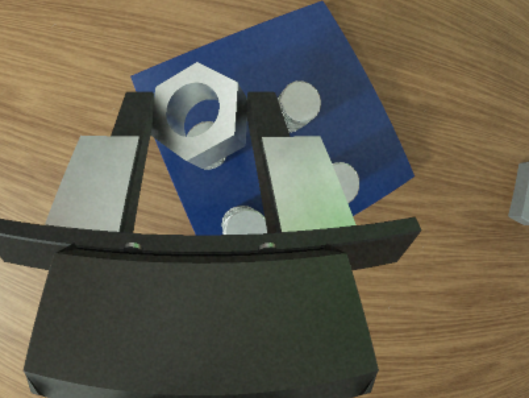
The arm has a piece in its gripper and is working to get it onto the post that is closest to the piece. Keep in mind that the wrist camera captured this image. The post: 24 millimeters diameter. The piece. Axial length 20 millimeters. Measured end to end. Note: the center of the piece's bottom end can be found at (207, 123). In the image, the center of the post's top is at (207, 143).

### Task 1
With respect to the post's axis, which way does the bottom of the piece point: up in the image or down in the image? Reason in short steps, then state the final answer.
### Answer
Bottom at (207, 123)
20 mm back along its center line: (192, 109)
If it were straight, that would be at (207, 113)
The difference has a component of 5.1 px up in the image
At about 2.32 px/mm, that's 5.1 / 2.32 = 2.2 mm
Its rear end leans asin(2.2 / 20) = 6° that way, so its bottom points down in the image
=> down
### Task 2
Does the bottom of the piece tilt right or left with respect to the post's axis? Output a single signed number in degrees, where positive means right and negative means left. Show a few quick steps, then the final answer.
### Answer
Bottom at (207, 123)
20 mm back along its center line: (192, 109)
If it were straight, that would be at (207, 113)
The difference has a component of 14.9 px left
At about 2.38 px/mm, that's 14.9 / 2.38 = 6.3 mm
Its rear end leans asin(6.3 / 20) = 18° that way, so its bottom points right
=> 18
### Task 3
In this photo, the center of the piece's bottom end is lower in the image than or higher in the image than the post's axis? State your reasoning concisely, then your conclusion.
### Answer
Bottom at (207, 123), post at (207, 143)
Gap along the axis ≈ 15.5 mm
Pushed straight on, it lands at (208, 128)
Its miss has a component of 14.4 px up in the image
Scale that way ≈ 1.9 px/mm
Offset = 14.4 / 1.9 = 7.6 mm
=> higher
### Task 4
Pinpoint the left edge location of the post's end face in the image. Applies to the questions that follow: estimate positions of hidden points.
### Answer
(186, 143)
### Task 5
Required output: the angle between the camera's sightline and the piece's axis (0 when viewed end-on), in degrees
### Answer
26
